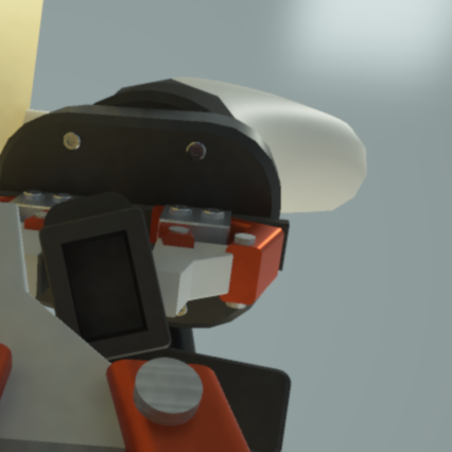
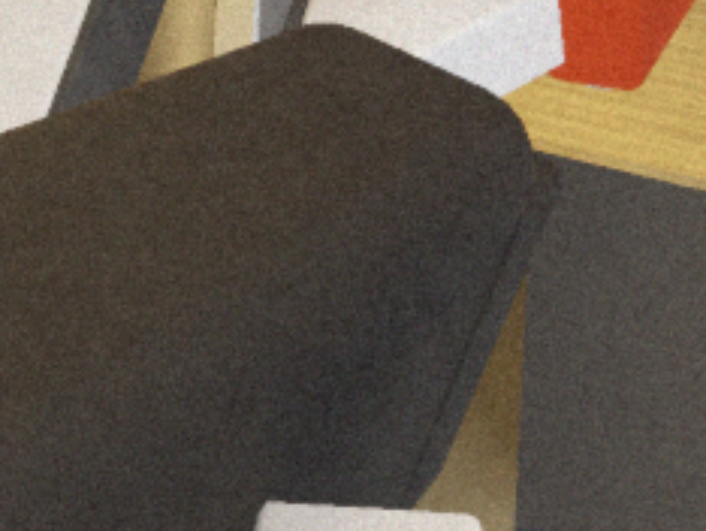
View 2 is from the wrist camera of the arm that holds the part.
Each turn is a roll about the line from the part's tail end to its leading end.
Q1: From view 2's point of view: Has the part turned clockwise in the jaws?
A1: yes
